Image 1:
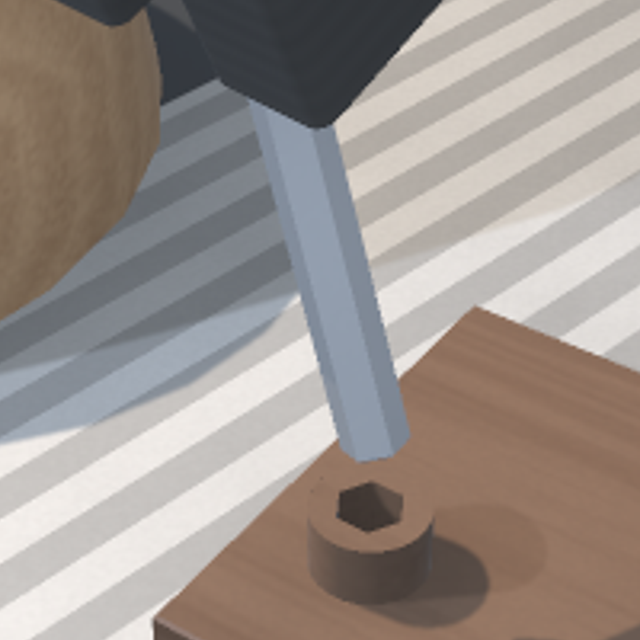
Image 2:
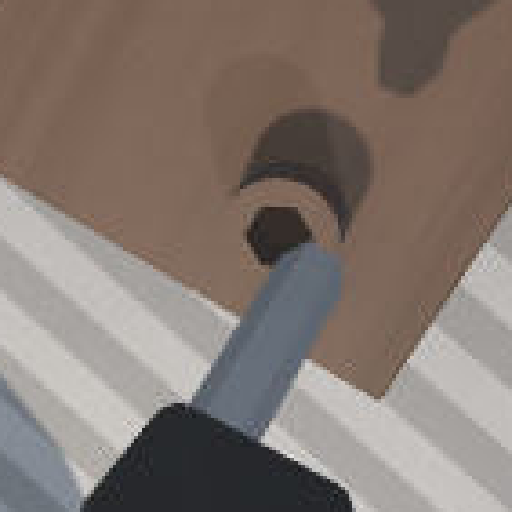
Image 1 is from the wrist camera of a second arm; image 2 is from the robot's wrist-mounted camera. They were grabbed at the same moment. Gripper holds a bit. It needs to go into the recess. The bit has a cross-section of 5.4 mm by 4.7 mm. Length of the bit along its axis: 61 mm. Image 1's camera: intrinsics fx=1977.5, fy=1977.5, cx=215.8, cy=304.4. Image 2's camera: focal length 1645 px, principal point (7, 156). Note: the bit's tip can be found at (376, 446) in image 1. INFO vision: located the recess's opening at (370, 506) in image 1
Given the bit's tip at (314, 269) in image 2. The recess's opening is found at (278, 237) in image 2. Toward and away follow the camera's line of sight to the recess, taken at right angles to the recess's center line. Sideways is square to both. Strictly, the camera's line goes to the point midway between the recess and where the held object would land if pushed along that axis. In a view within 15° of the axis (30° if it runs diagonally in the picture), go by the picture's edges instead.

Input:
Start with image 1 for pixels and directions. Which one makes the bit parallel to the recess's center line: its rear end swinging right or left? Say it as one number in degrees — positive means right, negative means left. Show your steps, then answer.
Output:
Leading end at (376, 446)
20 mm back along its center line: (315, 208)
If it were straight, that would be at (380, 230)
The difference has a component of 65.7 px left
At about 14.37 px/mm, that's 65.7 / 14.37 = 4.6 mm
Its rear end leans asin(4.6 / 20) = 13° that way, so its leading end points right
So: 13

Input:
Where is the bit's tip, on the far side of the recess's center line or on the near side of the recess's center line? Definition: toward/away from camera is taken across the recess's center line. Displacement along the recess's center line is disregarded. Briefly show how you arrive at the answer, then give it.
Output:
Image 1: leading end at (376, 446), recess at (370, 506)
Image 2: leading end at (314, 269), recess at (278, 237)
Let g be the gap along the axis, d the offset away from image 1's camera, and s the offset to the right in image 1
s ≈ 0.4 mm
In image 1 it looks 4.5 mm out along the axis: 0.72 g + 0.69 d = 4.5
In image 2 it looks 3.5 mm across the axis (right is positive): -0.88 d - 0.48 s = 3.5
Solving: g = 10.3 mm, d = -4.2 mm
So: Near side

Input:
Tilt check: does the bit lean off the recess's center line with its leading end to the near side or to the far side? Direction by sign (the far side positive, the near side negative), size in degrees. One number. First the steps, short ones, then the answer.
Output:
If it were straight, the bit would be seen about 48° from end-on
It's seen about 60° from end-on
Its rear end leans 60 - 48 = 12° to the far side, so its leading end points to the near side
So: -12
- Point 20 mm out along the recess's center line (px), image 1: (372, 310)
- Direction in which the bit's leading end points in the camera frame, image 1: [0.25, 0.87, 0.42]
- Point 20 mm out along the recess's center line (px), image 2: (239, 316)
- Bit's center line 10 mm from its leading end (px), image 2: (272, 340)
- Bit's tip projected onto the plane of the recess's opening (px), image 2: (329, 231)
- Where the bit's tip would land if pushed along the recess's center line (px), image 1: (375, 544)

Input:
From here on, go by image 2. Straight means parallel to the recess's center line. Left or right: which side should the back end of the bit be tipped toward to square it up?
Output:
Right

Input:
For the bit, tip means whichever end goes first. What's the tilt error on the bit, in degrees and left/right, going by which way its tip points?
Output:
4° right
